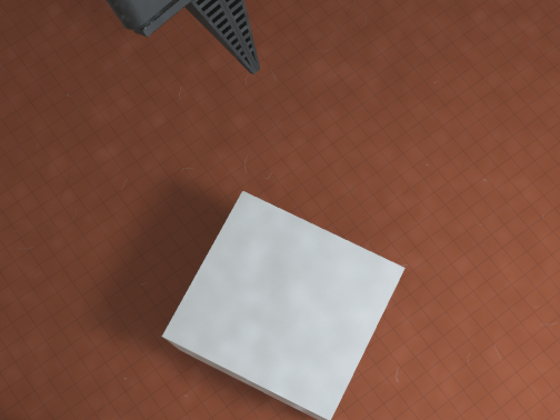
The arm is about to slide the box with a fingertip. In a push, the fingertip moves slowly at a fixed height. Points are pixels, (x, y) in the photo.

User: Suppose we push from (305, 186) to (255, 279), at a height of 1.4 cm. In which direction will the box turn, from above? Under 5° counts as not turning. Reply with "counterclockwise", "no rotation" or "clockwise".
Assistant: counterclockwise
